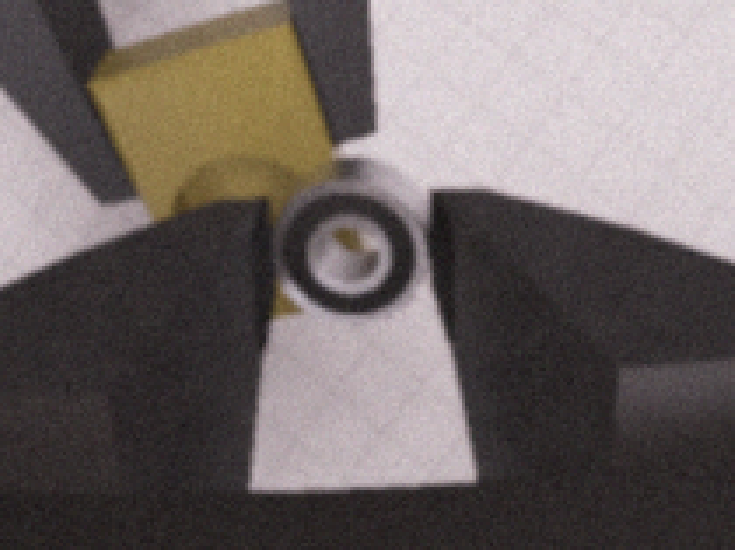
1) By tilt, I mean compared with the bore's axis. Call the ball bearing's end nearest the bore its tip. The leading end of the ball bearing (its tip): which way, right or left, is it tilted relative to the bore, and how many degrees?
Right, 9°
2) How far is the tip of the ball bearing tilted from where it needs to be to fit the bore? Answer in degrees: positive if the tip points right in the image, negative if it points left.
+9°
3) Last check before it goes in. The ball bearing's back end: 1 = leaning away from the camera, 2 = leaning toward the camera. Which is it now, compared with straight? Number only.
2
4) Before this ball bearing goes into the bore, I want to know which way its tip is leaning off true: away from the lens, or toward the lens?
Away from the lens
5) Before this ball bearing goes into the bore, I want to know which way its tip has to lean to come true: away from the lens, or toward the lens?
Toward the lens
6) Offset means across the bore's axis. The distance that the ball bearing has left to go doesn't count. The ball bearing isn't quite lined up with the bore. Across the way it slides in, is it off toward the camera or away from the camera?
toward
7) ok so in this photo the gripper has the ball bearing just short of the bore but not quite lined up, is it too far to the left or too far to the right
too far to the right
